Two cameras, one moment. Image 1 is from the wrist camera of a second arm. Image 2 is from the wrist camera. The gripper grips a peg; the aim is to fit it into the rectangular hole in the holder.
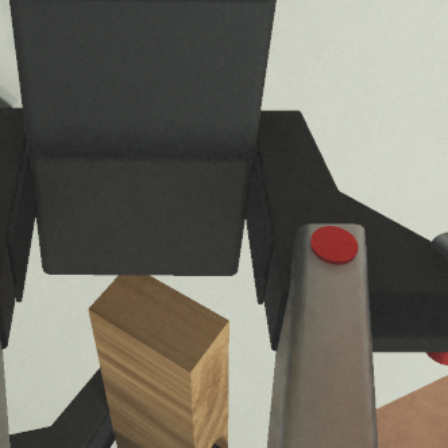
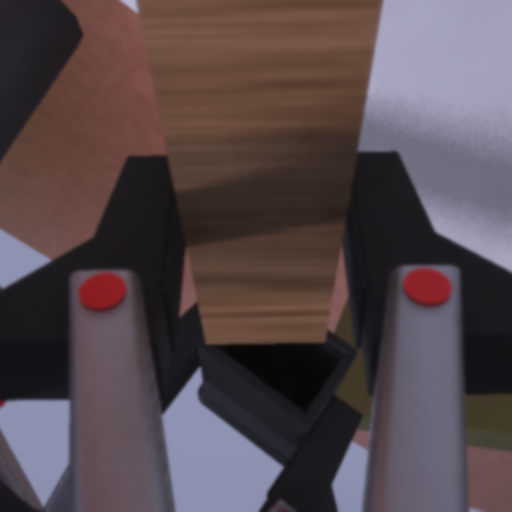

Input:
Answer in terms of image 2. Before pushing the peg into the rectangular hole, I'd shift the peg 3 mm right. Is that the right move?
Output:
Not yet. Swing the peg's tail end 3.4 degrees right and 3.5 degrees to the near side, pivoting on its tip. Roll it 36.6 degrees clockwise, as seen from its tail end. Then make that move, and push it straight in.

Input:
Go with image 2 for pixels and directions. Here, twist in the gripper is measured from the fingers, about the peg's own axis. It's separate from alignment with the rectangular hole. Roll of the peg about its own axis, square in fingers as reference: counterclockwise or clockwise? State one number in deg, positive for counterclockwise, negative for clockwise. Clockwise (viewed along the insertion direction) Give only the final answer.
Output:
0.0
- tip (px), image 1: (157, 314)
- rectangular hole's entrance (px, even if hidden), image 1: (140, 226)
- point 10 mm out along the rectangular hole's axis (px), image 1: (140, 271)
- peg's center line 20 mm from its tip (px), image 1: (164, 381)
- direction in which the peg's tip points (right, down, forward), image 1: [-0.07, -0.75, -0.66]
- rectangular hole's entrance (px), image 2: (277, 347)
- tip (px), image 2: (265, 312)
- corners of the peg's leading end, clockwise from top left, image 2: (207, 284), (321, 282), (325, 342), (206, 344)
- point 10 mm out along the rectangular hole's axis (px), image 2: (280, 331)
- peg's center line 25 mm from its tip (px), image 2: (263, 242)
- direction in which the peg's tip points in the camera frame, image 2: [0.02, 0.54, 0.84]
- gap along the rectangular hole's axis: 19 mm
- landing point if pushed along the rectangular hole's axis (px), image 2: (260, 344)
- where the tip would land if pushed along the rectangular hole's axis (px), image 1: (160, 234)
